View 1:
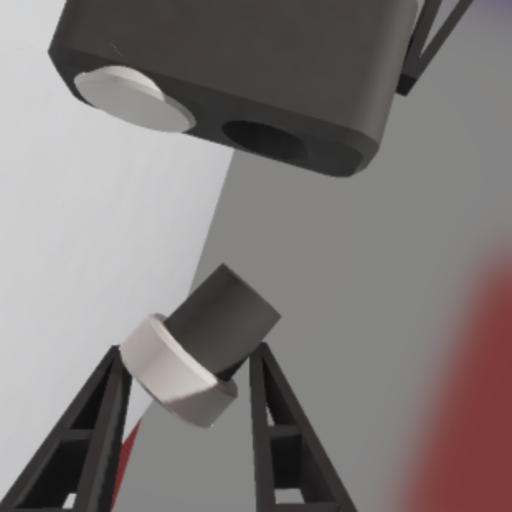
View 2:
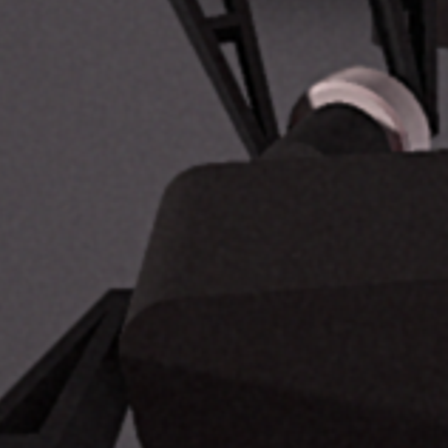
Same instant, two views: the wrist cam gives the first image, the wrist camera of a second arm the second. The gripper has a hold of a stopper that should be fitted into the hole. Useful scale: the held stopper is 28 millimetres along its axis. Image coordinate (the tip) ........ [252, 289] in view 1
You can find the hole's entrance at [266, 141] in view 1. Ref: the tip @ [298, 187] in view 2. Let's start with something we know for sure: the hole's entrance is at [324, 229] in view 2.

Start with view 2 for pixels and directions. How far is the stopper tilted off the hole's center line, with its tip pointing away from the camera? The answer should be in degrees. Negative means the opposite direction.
-3
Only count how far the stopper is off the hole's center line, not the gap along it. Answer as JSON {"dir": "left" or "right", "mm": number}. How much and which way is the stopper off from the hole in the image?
{"dir": "left", "mm": 4.4}
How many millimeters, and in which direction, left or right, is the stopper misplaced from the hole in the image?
4.4 mm, left
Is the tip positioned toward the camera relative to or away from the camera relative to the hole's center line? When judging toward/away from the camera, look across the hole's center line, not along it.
Away
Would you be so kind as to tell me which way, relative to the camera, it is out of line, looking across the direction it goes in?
Away from the camera
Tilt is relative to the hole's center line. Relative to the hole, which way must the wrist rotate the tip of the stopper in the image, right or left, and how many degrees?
Right, 26 degrees
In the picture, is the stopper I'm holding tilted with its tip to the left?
Yes
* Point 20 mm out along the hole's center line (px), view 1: [237, 233]
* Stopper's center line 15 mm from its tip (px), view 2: [339, 155]
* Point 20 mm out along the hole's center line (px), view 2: [327, 159]
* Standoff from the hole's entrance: 29.0 mm
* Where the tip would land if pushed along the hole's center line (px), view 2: [289, 289]
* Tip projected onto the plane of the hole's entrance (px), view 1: [289, 163]
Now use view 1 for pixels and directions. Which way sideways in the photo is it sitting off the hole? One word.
right
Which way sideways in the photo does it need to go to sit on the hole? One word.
left
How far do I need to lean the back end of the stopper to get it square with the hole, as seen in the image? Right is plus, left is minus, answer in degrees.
26°
